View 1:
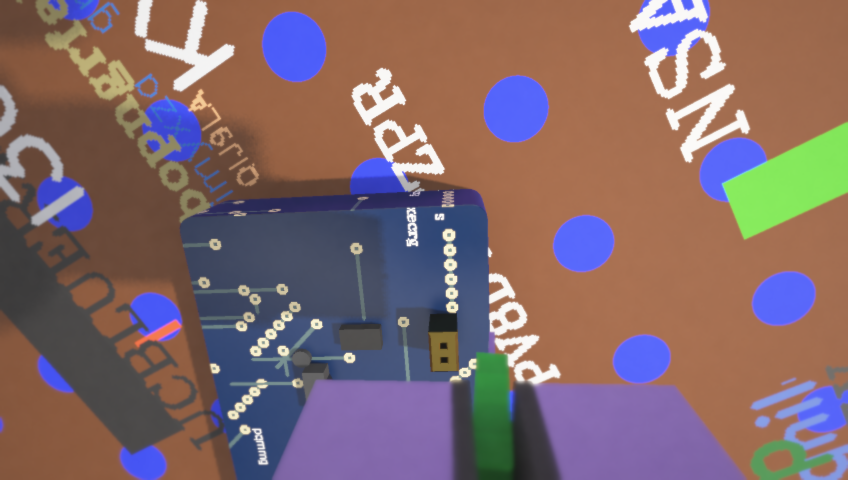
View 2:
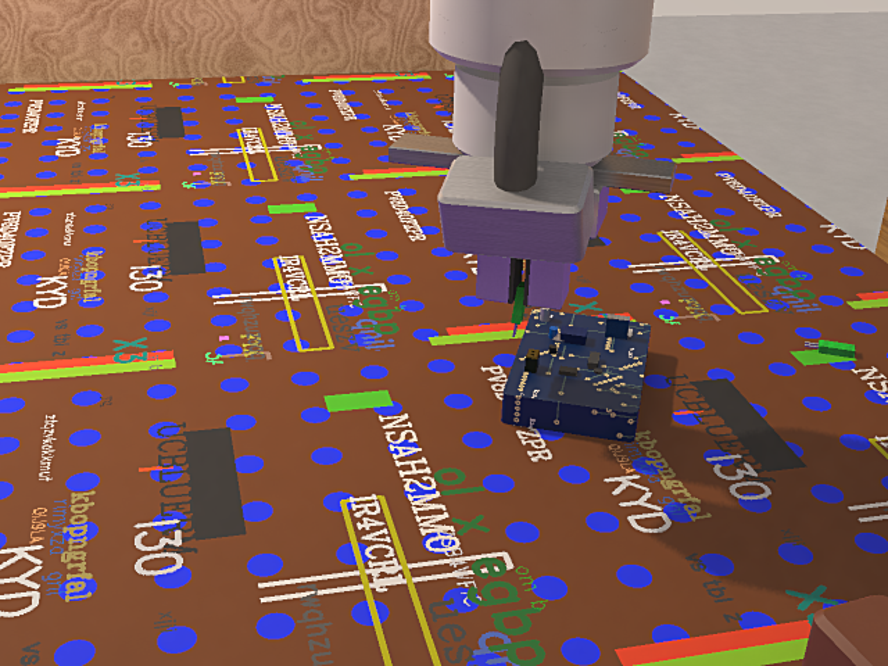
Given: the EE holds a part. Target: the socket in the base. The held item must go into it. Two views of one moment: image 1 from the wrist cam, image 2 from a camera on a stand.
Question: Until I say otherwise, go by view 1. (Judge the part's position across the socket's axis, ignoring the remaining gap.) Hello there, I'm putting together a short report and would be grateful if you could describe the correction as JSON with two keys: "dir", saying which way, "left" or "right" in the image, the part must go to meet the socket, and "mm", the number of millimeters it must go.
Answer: {"dir": "left", "mm": 6.8}
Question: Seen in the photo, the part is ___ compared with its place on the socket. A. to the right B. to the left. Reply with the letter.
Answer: A
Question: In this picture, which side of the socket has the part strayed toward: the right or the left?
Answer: It has strayed toward the right.
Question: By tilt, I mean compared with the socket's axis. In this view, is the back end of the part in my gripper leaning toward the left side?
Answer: Yes
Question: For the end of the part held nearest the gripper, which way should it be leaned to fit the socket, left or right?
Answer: right
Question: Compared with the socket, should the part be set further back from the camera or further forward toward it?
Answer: Further back
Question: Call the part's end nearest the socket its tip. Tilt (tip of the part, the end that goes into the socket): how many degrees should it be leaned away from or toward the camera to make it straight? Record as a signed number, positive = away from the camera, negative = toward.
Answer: 6°
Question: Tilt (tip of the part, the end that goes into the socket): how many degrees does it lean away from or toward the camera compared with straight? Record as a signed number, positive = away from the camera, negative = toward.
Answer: -6°
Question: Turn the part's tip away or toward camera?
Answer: away
